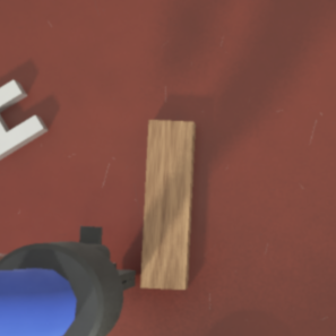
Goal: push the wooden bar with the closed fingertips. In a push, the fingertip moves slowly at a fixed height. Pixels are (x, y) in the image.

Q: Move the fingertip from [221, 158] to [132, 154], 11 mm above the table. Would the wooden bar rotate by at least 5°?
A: Yes

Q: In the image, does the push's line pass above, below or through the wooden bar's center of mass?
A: Above it
